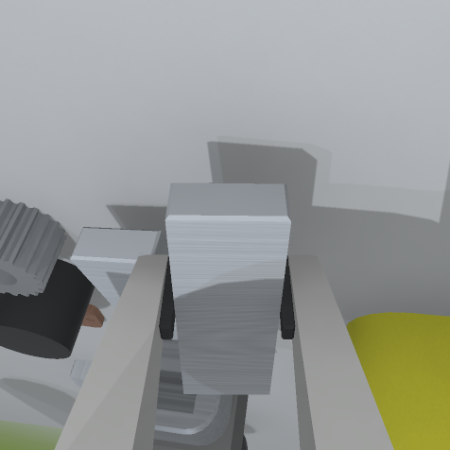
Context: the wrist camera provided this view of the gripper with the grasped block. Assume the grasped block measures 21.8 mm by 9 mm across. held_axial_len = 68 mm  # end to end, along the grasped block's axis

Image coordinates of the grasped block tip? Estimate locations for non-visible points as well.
[226, 377]

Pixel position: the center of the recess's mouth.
[159, 389]

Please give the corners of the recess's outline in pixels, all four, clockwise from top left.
[129, 366], [200, 374], [192, 413], [119, 403]

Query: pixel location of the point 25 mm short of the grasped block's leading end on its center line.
[227, 326]

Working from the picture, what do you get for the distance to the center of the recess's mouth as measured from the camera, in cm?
17.0 cm

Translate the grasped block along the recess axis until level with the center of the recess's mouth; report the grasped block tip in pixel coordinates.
[239, 395]

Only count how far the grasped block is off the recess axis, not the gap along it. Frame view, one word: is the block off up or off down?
down

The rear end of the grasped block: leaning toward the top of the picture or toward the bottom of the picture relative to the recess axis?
up

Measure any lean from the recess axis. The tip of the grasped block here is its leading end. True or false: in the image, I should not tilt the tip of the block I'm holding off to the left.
True

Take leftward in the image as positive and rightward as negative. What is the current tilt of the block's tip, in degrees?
11.7°

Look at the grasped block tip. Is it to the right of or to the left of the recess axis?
right

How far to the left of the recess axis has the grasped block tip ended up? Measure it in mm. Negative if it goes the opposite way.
-24.1

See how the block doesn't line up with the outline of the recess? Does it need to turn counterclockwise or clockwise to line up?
clockwise

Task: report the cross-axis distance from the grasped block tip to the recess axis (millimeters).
24.2 mm
